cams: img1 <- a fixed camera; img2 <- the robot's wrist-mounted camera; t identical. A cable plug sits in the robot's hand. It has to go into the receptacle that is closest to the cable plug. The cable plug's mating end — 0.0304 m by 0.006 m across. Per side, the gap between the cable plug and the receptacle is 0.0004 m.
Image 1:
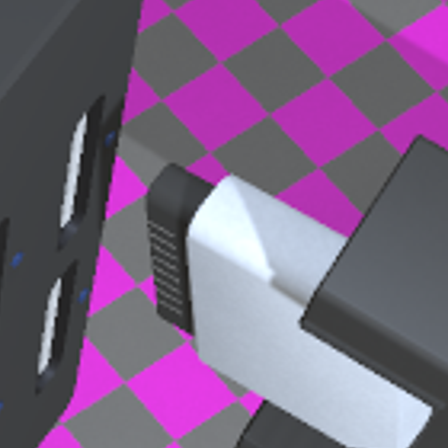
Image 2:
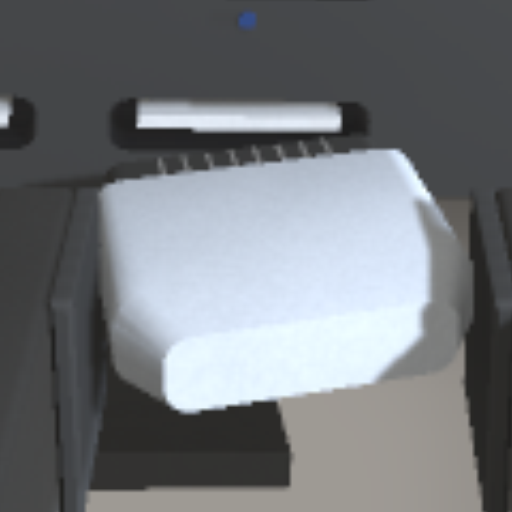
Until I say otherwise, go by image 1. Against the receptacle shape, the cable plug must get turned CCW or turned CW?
CW
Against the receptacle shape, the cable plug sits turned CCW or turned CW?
CCW
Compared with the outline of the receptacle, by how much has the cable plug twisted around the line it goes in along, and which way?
Anticlockwise, 4°.
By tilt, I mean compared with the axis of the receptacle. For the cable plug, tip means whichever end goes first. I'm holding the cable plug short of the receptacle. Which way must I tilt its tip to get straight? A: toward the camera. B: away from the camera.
A
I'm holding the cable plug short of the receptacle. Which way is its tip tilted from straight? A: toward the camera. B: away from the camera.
B
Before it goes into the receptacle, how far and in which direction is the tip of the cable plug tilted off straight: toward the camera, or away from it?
8° away from the camera
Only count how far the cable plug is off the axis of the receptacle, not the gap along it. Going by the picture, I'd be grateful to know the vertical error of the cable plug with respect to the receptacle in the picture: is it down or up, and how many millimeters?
Down, 2 mm
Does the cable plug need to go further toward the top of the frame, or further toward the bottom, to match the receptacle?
Further toward the top
